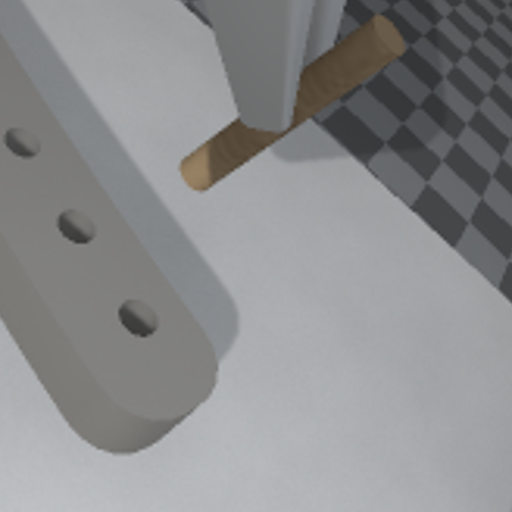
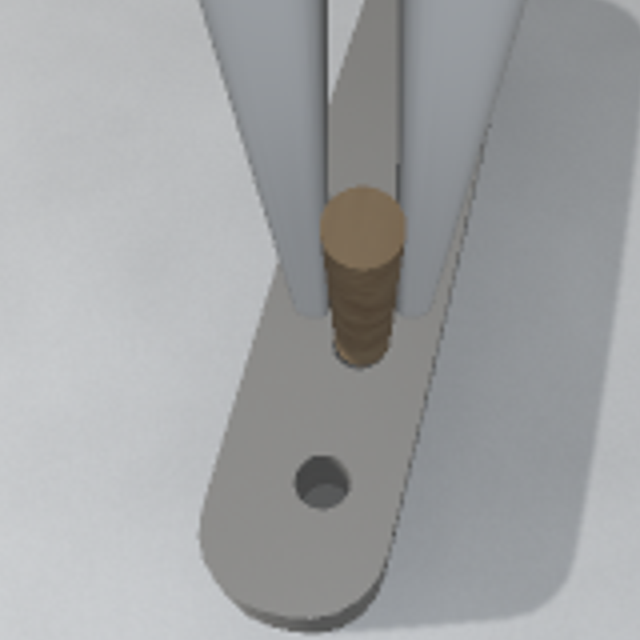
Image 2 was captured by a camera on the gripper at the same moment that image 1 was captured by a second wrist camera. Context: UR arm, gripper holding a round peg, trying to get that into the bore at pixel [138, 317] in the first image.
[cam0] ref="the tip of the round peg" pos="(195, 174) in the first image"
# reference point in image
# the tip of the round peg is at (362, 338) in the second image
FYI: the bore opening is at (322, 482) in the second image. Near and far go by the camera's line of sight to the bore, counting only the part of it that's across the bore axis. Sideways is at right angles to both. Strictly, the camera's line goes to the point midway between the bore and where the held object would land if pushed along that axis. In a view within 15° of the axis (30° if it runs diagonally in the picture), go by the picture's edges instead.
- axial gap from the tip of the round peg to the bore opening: 24.6 mm
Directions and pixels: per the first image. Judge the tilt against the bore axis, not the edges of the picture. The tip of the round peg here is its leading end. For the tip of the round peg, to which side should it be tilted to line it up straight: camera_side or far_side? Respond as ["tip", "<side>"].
["tip", "camera_side"]
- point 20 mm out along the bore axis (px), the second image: (314, 425)
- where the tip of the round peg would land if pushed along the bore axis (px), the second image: (362, 423)
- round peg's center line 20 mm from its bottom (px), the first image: (297, 100)
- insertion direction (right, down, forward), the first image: [-0.53, 0.63, 0.57]
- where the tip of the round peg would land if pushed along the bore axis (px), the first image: (123, 270)
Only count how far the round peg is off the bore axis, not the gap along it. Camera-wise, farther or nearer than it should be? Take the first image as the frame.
Farther
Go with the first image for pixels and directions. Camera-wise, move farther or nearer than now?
Nearer
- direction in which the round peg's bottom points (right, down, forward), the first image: [-0.68, 0.46, 0.57]
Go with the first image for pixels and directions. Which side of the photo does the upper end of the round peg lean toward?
The right.
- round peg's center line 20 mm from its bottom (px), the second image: (362, 286)
